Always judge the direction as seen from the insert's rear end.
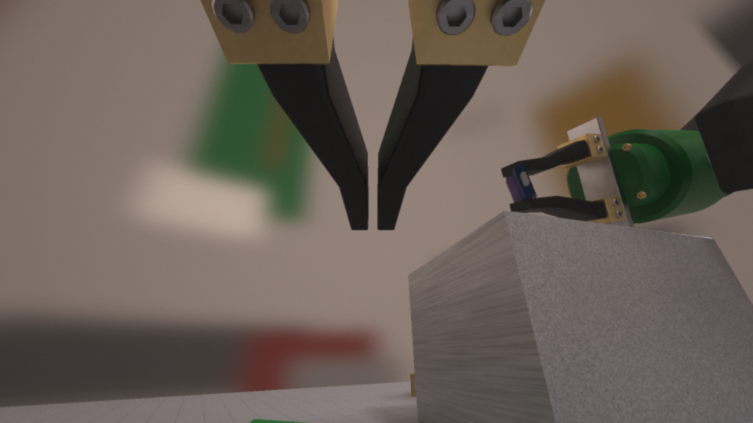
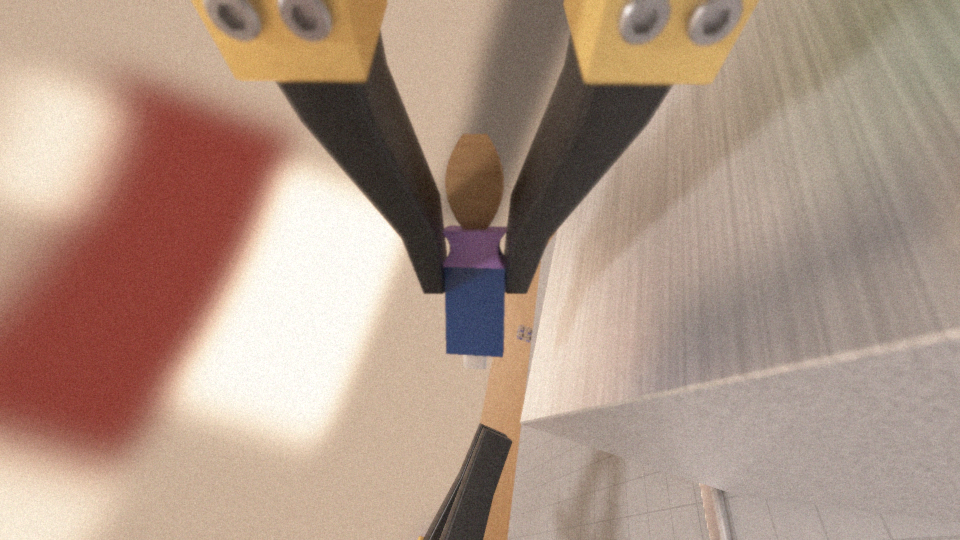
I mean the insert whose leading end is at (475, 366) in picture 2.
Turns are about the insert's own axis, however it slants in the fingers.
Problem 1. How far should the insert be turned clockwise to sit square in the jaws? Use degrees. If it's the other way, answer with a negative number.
-7.7
